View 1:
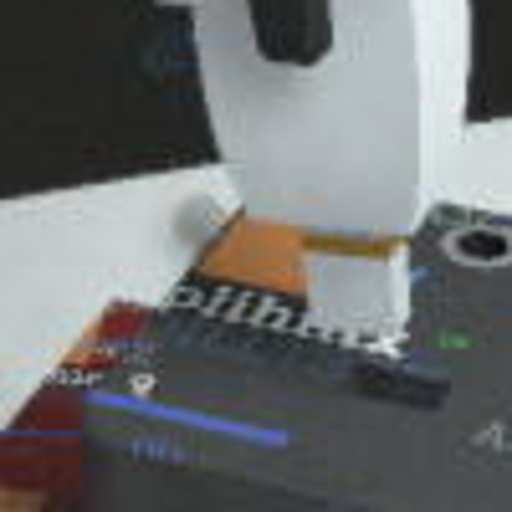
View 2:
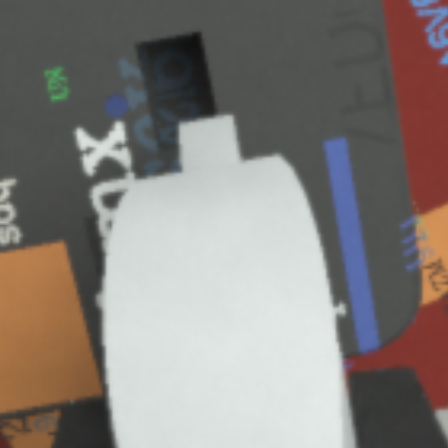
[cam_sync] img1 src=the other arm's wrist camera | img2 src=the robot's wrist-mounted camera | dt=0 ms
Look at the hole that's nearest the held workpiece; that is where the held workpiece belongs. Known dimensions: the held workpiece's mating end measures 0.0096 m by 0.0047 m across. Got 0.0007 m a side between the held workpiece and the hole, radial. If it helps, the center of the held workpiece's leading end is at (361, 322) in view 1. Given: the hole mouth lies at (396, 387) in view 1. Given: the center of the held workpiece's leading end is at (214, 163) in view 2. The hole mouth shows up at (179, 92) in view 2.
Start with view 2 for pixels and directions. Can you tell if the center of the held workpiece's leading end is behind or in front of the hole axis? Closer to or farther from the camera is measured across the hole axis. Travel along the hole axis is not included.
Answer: Behind
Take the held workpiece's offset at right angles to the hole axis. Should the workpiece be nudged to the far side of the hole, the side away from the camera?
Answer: No
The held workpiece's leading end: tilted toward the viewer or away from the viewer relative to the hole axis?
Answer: Toward
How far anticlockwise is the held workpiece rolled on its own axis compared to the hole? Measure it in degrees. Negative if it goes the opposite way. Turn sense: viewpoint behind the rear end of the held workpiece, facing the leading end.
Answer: -0.2
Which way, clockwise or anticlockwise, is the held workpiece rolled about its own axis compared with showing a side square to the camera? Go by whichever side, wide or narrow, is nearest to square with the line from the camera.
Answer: Anticlockwise
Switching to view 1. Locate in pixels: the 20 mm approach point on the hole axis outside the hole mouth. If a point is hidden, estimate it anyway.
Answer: (401, 229)
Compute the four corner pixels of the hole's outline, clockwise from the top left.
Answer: (358, 362), (452, 383), (435, 413), (339, 391)
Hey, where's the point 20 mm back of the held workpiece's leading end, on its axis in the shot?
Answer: (345, 152)
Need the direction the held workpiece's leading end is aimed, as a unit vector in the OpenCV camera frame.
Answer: [0.07, 0.82, 0.57]
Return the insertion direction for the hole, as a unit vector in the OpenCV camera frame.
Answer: [-0.03, 0.79, 0.61]
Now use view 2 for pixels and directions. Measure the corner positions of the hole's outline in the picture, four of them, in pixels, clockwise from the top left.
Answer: (134, 43), (200, 31), (222, 140), (158, 152)
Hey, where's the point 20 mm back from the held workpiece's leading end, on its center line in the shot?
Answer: (229, 298)
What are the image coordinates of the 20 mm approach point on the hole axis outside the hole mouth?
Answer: (187, 189)
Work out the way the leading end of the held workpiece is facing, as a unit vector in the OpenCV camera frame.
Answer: [-0.07, -0.55, 0.83]
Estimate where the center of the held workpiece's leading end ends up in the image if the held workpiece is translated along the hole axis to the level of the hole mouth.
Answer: (210, 122)
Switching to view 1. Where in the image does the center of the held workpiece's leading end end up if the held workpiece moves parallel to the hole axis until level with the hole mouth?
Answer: (360, 391)
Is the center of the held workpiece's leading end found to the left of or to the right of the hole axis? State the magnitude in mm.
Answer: 3.9 mm left
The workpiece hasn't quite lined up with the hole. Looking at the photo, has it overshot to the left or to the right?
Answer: It has overshot to the left.
